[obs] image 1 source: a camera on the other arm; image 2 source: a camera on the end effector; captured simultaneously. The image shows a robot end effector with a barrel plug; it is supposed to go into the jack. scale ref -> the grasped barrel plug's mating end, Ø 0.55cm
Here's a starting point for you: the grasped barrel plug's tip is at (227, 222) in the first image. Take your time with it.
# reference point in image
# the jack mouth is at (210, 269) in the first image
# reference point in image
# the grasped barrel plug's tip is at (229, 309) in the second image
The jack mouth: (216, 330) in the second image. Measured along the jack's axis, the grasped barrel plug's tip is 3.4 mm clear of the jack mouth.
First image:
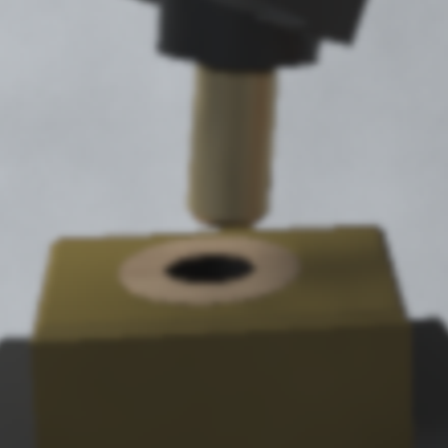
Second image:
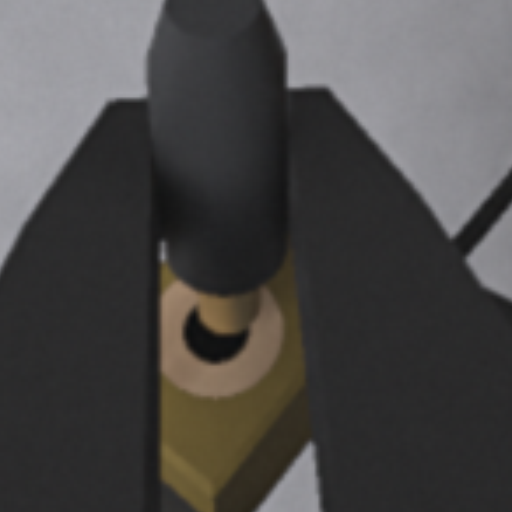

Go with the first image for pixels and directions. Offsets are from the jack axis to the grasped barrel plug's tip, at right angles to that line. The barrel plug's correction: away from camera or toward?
Away from the camera.
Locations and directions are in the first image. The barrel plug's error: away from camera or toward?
Toward the camera.
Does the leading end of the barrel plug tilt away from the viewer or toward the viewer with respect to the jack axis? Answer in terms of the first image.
Toward
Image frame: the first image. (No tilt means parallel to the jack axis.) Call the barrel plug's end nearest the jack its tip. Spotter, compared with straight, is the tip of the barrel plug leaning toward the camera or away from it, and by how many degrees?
Toward the camera, 6°
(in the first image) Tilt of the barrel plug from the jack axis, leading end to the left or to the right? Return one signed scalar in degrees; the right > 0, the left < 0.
-6
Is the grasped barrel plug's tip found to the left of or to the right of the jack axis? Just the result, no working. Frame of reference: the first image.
Right
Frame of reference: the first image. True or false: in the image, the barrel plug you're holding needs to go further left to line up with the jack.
True
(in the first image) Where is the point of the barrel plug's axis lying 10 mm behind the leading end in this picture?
(237, 70)
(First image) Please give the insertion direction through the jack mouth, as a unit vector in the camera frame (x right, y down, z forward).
[0.01, 0.98, 0.22]
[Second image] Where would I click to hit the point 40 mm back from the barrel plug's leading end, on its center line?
(214, 16)
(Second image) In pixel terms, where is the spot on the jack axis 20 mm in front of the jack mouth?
(211, 233)
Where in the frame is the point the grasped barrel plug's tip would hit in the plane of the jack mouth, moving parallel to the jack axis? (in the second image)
(230, 324)
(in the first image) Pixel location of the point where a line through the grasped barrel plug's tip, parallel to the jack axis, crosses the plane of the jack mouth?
(228, 271)
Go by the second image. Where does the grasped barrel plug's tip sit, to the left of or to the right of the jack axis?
Right
